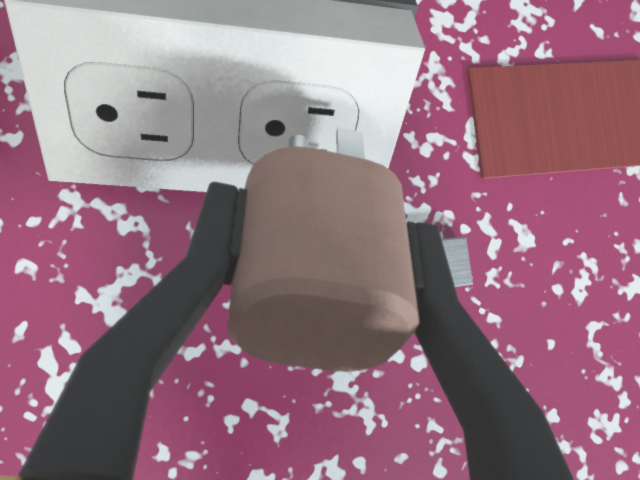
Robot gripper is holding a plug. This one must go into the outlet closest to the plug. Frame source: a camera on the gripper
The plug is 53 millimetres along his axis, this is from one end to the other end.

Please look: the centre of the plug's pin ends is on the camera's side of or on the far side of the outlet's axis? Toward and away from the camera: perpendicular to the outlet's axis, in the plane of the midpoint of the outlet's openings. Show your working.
Tip at [321, 146], outlet at [297, 130]
Gap along the axis ≈ 9.3 mm
Pushed straight in, it lands at [319, 123]
Its miss has a component of 5.1 px towards the camera
Scale that way ≈ 3.2 px/mm
Offset = 5.1 / 3.2 = 1.6 mm
So: Camera's side
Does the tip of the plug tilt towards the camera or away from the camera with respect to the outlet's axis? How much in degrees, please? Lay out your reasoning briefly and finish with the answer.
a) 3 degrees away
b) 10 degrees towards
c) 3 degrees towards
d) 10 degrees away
If it were straight, the plug would be seen about 38° from end-on
It's seen about 41° from end-on
Its rear end leans 41 - 38 = 3° away from the camera, so its tip points towards the camera
So: c
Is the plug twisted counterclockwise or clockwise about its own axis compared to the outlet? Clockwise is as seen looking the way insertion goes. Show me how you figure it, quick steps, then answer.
Across its tip, its midline runs from [288, 139] to [353, 153]
Matched to the outlet, that would run from [288, 142] to [354, 150]
So it's rolled about 7° clockwise
So: Clockwise
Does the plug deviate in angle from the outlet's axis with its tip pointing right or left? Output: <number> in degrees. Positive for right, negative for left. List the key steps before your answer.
Tip at [321, 146]
50 mm back along its center line: [321, 321]
If it were straight, that would be at [338, 312]
The difference has a component of 17.0 px left
At about 5.31 px/mm, that's 17.0 / 5.31 = 3.2 mm
Its rear end leans asin(3.2 / 50) = 4° that way, so its tip points right
So: +4
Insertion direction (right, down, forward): [-0.06, -0.73, 0.68]
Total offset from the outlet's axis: 5.8 mm
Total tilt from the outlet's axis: 5 degrees
